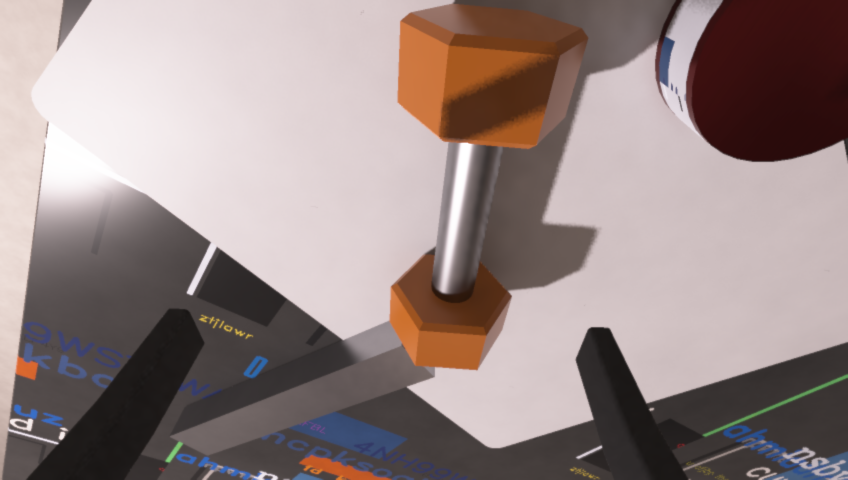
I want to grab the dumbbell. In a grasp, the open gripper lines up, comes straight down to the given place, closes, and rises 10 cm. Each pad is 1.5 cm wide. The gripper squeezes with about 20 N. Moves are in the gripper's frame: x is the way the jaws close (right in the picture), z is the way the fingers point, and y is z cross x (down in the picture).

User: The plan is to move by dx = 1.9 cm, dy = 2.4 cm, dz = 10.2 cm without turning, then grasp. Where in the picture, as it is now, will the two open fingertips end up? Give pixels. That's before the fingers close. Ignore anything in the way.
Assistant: (343, 203) and (553, 212)

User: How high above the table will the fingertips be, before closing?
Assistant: 2.4 cm

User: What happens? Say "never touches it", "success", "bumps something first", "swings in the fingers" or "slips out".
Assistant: success
